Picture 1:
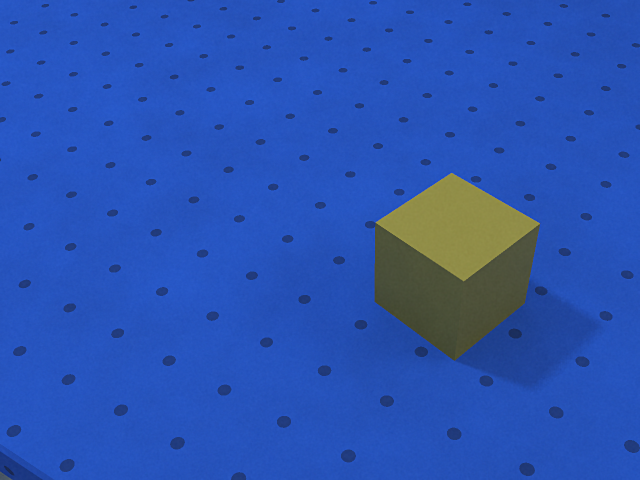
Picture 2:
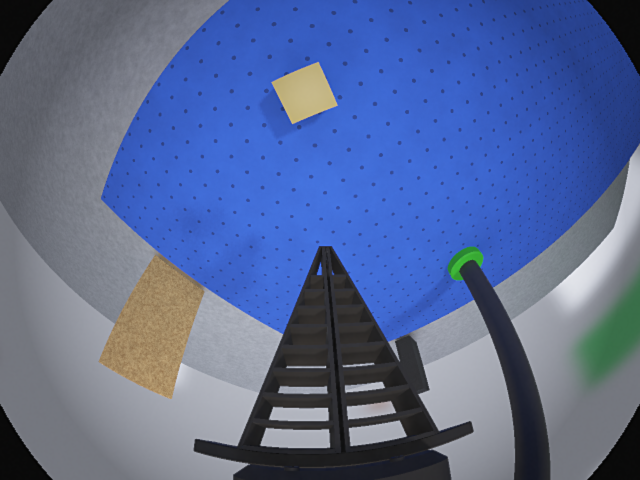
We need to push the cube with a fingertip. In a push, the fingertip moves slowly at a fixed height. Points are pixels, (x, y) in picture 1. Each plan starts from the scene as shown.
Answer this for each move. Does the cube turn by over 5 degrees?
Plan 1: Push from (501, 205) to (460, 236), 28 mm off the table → Yes.
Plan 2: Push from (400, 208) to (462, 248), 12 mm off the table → Yes.
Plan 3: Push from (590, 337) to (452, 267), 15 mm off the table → Yes.
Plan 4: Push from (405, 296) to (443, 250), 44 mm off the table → No.
